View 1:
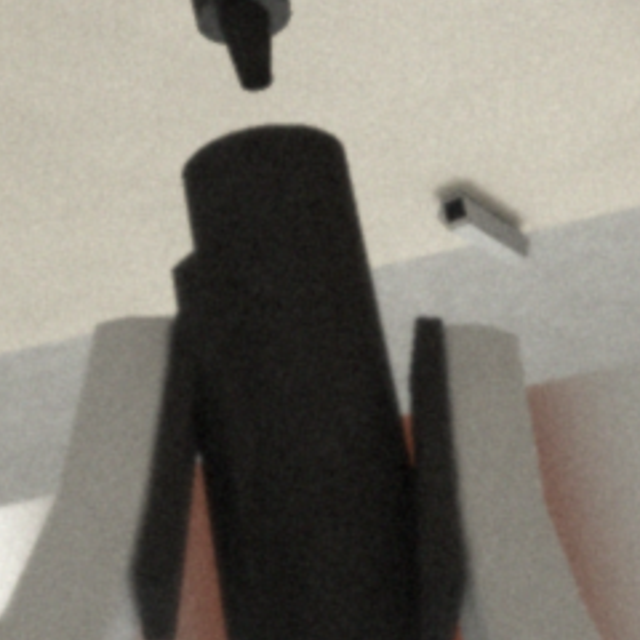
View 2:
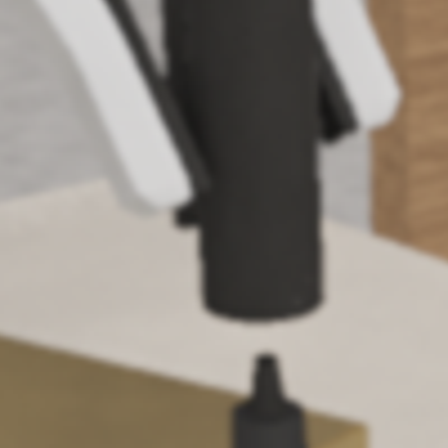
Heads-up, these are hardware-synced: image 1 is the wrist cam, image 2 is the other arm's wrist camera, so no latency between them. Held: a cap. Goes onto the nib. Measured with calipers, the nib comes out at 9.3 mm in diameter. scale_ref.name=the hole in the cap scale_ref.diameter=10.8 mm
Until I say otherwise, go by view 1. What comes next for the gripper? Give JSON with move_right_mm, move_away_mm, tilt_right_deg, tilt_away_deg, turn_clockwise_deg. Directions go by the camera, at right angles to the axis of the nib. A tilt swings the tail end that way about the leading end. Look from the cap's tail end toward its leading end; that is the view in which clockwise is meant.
{"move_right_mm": 0.6, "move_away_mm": -1.2, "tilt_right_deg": 0, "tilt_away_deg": 0, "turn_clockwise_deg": 0}
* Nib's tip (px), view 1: (256, 83)
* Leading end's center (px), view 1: (264, 162)
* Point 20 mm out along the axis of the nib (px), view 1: (298, 299)
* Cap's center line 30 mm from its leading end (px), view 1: (329, 513)
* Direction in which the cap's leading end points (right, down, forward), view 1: [-0.21, -0.92, 0.34]
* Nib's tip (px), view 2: (265, 356)
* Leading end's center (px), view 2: (263, 303)
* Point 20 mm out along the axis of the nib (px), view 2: (258, 189)
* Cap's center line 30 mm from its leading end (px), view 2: (251, 43)
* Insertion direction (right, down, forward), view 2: [-0.04, 0.92, 0.38]
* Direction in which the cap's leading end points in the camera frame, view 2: [-0.03, 0.92, 0.38]
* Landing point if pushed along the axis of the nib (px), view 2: (266, 361)
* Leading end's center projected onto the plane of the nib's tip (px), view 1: (250, 91)
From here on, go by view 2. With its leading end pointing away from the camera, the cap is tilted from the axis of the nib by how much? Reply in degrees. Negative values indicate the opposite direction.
0.0
